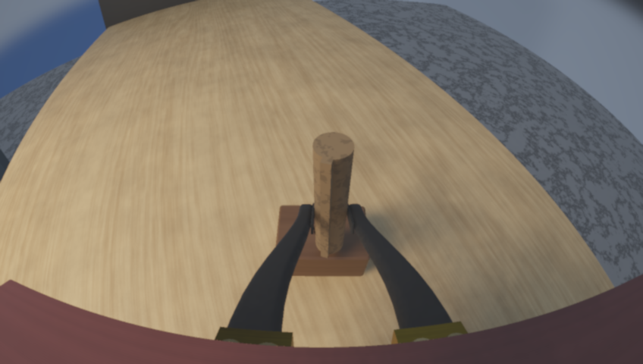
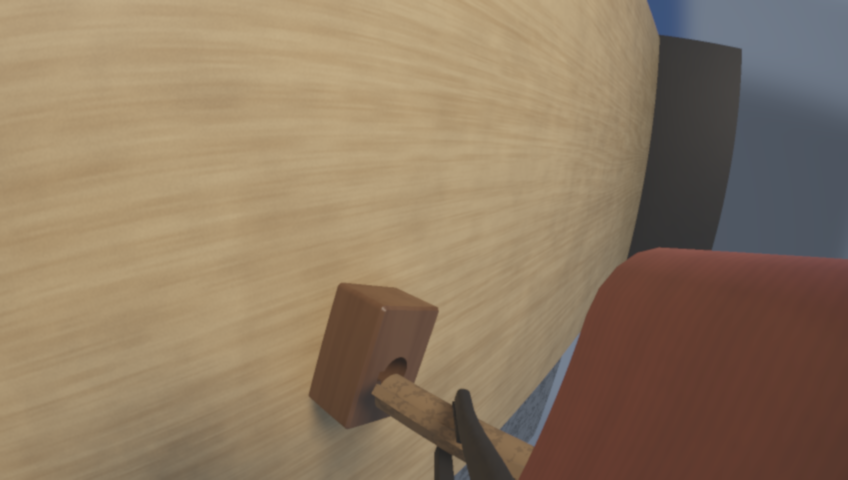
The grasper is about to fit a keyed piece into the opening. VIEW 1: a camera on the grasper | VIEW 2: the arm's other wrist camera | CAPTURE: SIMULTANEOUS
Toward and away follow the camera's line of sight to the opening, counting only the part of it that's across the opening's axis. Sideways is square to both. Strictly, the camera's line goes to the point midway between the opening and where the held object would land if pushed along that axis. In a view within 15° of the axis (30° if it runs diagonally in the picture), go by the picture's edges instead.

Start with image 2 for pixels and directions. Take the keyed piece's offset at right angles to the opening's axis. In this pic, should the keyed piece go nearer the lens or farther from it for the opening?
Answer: Farther

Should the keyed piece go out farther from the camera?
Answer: Yes

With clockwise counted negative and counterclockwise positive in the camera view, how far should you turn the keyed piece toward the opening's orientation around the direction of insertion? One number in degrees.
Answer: +17°

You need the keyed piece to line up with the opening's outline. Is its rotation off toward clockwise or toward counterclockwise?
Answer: It's off toward clockwise.

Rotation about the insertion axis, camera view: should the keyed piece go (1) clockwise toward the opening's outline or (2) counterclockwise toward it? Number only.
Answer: 2

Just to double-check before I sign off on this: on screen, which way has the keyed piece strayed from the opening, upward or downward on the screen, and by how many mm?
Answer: Downward, 8.4 mm
